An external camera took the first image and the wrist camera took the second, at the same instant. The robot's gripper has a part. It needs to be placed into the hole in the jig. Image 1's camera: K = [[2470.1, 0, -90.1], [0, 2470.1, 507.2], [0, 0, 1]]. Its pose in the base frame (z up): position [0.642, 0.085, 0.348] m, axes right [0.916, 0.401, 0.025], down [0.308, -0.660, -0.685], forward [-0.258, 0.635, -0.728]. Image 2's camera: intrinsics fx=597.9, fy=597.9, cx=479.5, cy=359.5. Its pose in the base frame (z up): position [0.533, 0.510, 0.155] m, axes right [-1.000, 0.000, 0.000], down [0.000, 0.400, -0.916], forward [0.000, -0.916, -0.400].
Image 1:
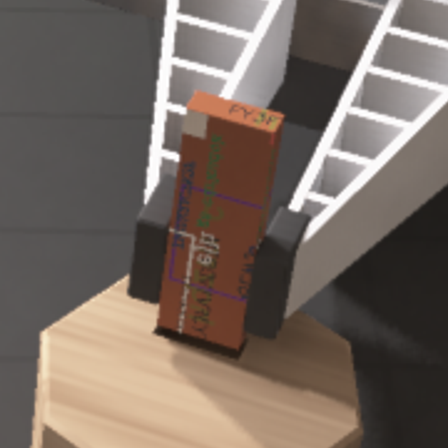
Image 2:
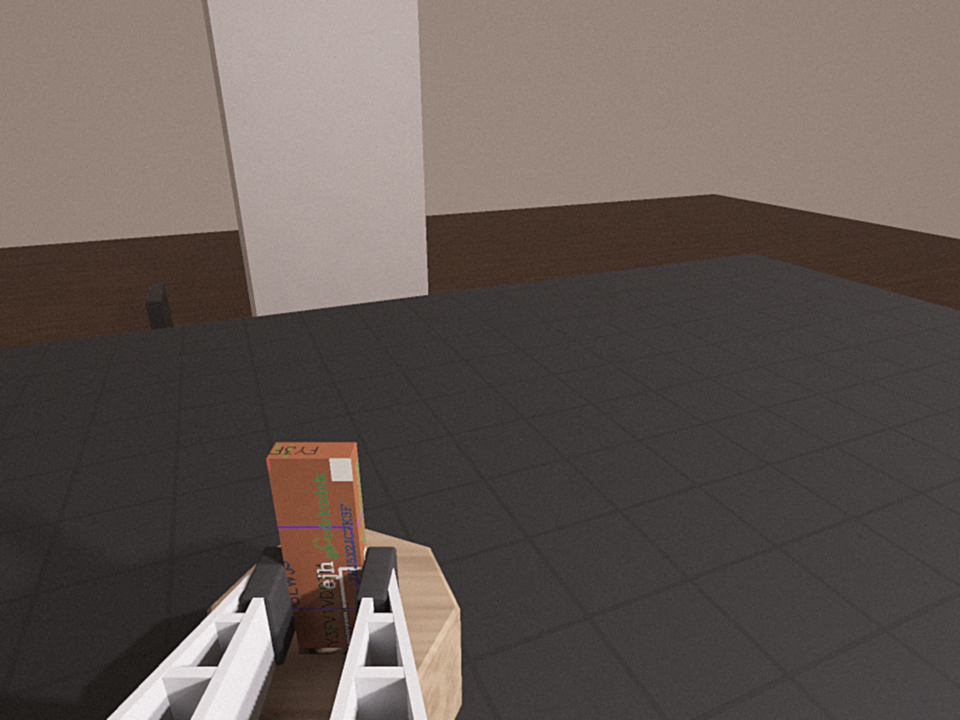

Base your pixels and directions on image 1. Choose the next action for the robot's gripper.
It's lined up and straight, so push it straight in.
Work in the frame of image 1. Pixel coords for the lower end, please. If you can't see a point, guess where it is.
(202, 328)
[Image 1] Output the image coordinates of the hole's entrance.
(200, 336)
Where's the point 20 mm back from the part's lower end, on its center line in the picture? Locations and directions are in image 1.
(215, 244)
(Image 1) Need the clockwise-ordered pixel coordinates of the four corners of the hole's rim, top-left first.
(163, 312), (249, 338), (238, 360), (151, 333)
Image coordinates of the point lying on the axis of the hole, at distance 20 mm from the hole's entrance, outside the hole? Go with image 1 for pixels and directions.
(213, 252)
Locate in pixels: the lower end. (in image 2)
(337, 638)
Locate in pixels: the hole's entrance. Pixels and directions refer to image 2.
(338, 642)
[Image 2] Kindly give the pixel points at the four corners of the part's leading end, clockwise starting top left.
(305, 628), (374, 627), (370, 648), (298, 648)
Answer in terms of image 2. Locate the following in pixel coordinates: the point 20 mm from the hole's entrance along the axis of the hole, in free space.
(329, 573)
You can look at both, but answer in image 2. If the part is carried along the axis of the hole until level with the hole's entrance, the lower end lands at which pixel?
(338, 643)
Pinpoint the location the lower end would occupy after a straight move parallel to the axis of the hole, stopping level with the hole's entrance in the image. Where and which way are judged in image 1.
(201, 334)
